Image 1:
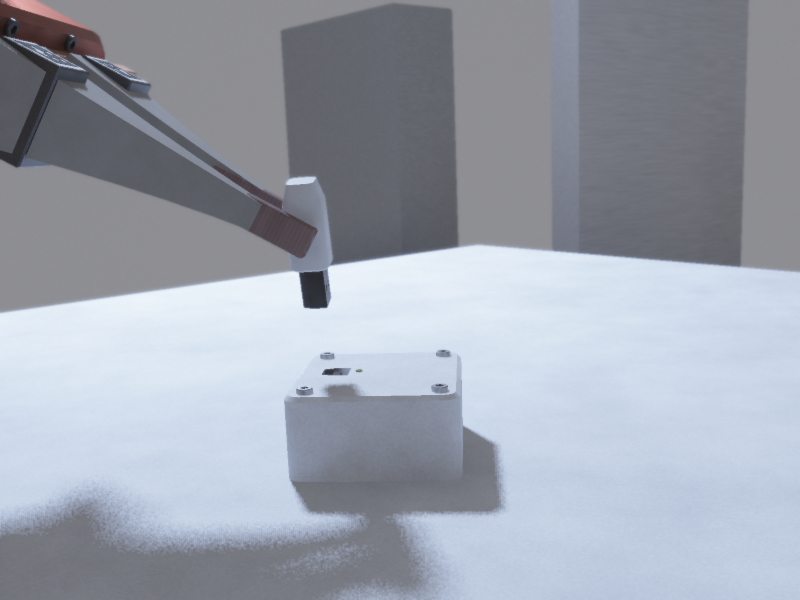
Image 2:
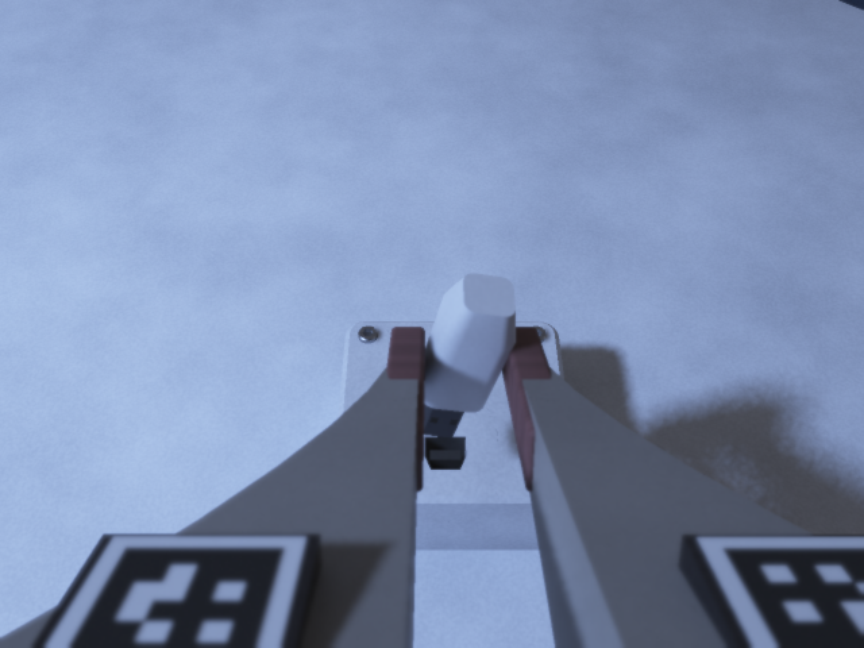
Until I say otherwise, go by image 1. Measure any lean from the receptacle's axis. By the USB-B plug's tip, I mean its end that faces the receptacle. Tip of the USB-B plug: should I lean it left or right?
Left.
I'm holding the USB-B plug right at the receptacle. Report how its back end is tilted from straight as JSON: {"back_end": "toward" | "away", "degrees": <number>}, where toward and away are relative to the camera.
{"back_end": "toward", "degrees": 11.2}
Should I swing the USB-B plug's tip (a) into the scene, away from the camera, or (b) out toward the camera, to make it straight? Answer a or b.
b
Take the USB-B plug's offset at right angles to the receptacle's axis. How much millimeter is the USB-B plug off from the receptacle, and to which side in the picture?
4.4 mm to the left
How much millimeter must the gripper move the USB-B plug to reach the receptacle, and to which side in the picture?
4.4 mm to the right
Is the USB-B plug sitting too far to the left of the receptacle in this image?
Yes
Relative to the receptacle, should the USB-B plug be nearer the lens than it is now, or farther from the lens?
Nearer
